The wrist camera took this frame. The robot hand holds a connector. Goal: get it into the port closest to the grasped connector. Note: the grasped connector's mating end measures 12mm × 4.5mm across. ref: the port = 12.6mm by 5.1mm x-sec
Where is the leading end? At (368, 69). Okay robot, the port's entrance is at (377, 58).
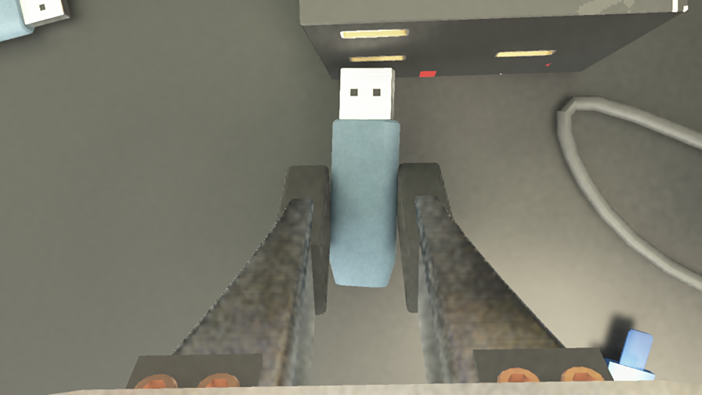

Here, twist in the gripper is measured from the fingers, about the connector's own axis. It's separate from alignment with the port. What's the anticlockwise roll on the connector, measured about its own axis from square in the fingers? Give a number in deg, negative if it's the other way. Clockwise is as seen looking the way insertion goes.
12
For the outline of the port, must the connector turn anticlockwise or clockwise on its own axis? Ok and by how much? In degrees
Clockwise, 10 degrees
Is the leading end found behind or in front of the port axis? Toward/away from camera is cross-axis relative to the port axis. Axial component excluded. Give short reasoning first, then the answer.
Leading end at (368, 69), port at (377, 58)
Gap along the axis ≈ 3.3 mm
Pushed straight in, it lands at (367, 54)
Its miss has a component of 4.0 px toward the viewer
Scale that way ≈ 0.79 px/mm
Offset = 4.0 / 0.79 = 5.1 mm
Answer: In front
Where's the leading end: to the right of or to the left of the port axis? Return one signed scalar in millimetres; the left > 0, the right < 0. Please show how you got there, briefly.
Leading end at (368, 69), port at (377, 58)
Gap along the axis ≈ 3.3 mm
Pushed straight in, it lands at (367, 54)
Its miss has a component of 9.7 px to the left
Scale that way ≈ 4.25 px/mm
Offset = 9.7 / 4.25 = 2.3 mm
Answer: 2.3
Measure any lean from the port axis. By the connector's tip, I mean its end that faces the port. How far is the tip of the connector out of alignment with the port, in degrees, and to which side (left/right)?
3 degrees, right
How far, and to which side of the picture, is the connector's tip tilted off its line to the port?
3° to the right
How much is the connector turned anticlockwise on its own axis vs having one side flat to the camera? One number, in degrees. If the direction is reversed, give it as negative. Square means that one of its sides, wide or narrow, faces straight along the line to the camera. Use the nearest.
12
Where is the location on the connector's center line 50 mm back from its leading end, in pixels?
(361, 283)
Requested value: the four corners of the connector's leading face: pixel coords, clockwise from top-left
(340, 67), (391, 67), (395, 70), (345, 70)
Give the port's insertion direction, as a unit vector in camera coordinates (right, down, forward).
[-0.02, -1.00, -0.03]
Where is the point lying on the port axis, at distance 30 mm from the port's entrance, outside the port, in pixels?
(380, 184)
